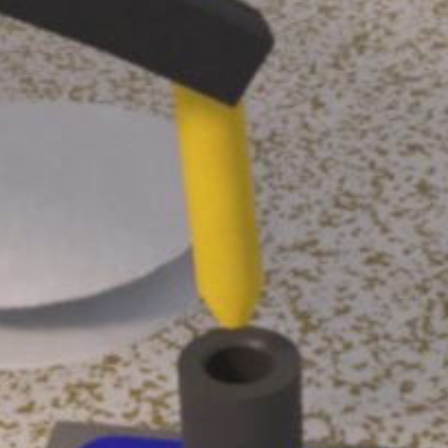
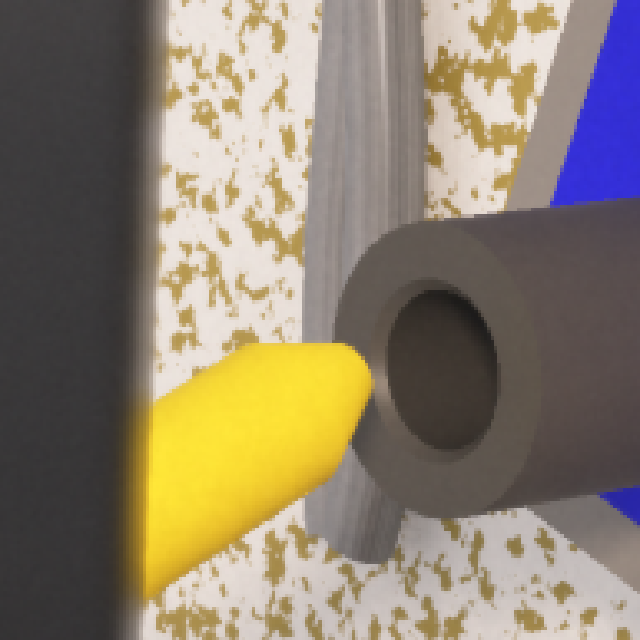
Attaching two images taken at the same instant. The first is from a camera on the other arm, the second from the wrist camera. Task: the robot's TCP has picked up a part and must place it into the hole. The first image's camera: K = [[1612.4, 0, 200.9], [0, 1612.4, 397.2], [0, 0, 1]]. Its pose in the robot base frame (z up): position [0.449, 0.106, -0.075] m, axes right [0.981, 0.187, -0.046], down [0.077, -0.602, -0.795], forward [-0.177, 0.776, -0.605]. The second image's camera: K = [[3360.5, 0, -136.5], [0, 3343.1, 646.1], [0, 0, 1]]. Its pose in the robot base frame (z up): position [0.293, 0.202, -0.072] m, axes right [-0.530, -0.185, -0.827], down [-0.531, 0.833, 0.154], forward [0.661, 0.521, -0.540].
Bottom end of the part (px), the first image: (235,324)
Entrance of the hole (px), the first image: (239,361)
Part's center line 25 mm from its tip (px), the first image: (213,142)
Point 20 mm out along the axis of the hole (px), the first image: (234,239)
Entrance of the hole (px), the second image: (432,371)
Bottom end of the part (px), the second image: (349,371)
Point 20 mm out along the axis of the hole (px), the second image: (165,411)
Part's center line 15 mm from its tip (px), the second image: (159,494)
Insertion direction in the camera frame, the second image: [0.83, -0.15, 0.54]
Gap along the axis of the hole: 6.9 mm
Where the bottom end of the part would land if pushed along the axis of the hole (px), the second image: (438,359)
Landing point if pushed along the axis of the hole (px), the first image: (237,364)
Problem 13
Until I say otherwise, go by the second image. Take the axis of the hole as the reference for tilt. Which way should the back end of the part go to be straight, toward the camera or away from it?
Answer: Toward the camera, by 4°.
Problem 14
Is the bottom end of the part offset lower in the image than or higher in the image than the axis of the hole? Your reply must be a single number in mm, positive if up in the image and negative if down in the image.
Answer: +0.7
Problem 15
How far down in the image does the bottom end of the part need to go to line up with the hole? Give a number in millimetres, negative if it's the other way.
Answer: +0.7
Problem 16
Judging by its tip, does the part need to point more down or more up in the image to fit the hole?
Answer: down
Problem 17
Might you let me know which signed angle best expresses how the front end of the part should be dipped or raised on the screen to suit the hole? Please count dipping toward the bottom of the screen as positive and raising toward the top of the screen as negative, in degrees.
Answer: +20°
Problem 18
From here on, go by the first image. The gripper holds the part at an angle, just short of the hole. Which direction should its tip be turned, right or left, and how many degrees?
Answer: Left, 4 degrees
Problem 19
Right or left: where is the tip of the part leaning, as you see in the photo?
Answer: right
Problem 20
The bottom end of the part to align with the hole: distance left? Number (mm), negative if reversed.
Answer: -0.3
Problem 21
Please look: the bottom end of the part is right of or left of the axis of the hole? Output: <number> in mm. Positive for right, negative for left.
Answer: -0.3
